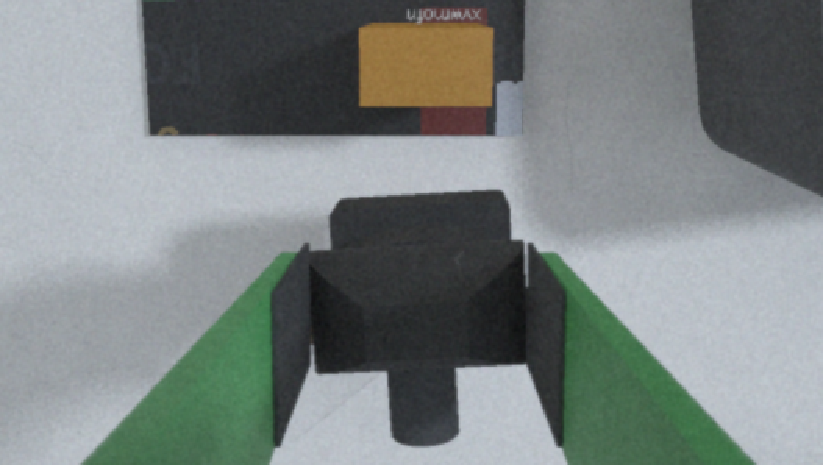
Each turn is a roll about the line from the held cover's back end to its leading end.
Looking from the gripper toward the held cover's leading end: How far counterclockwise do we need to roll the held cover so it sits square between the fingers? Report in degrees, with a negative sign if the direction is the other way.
-3
